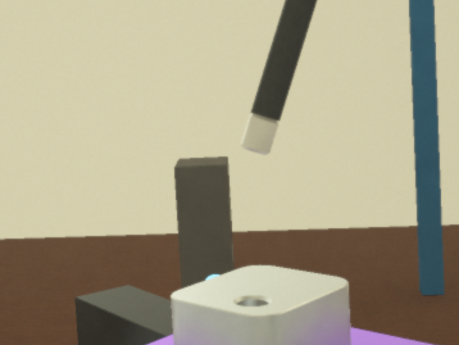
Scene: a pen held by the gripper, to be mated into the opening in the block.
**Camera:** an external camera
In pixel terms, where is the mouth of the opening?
(252, 300)
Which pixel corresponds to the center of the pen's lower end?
(254, 151)
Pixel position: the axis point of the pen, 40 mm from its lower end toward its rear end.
(290, 34)
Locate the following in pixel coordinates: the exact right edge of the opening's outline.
(268, 300)
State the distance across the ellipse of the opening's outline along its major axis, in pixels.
32 px
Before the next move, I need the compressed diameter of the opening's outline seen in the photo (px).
9 px
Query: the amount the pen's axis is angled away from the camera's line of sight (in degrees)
86.0 degrees
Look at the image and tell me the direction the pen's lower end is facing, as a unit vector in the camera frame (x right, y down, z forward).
[-0.28, 0.96, 0.09]
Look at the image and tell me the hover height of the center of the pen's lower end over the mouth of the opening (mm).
51.7 mm
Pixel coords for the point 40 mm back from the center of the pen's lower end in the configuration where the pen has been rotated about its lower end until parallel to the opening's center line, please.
(247, 29)
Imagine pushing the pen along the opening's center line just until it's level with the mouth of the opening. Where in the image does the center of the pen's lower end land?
(262, 304)
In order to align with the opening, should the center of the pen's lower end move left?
Yes
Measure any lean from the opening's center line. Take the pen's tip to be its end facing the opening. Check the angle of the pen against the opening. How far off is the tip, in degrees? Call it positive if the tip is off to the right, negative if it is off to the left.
-19.9°
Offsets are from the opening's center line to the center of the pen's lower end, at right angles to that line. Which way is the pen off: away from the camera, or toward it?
toward
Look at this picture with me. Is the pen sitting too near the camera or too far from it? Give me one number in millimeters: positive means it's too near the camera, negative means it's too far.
+3.7 mm
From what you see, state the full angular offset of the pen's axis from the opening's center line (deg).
20.2 degrees
